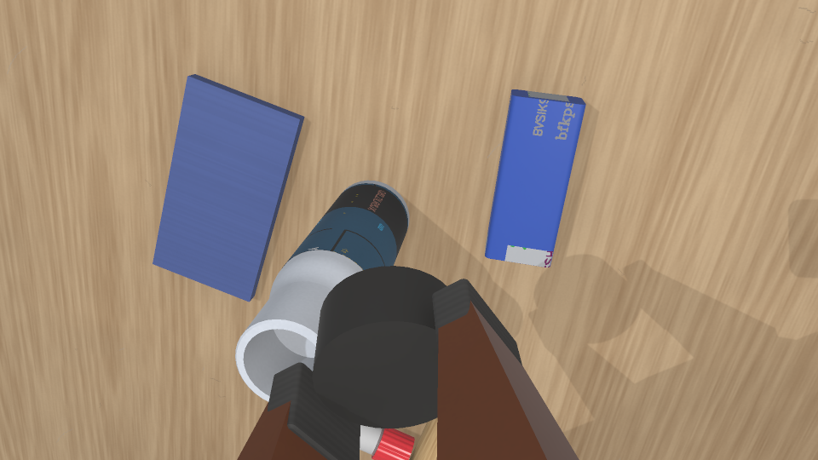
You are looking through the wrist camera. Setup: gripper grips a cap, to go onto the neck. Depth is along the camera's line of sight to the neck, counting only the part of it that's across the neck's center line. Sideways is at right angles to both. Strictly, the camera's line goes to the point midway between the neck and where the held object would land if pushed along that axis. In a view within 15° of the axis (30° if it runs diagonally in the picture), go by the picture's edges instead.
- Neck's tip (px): (284, 366)
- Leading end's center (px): (390, 320)
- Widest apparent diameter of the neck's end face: 102 px
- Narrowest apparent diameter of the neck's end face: 80 px
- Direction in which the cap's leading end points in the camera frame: [-0.03, -0.56, 0.83]
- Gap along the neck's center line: 4.2 mm
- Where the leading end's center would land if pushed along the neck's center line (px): (394, 310)
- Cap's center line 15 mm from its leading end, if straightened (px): (376, 361)
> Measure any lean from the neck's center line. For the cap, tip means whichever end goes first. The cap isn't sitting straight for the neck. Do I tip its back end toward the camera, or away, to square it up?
Toward
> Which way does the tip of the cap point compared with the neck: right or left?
Left
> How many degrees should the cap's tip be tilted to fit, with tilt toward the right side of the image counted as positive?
15°
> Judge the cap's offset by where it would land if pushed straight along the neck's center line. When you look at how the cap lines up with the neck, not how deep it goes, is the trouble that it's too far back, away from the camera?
No
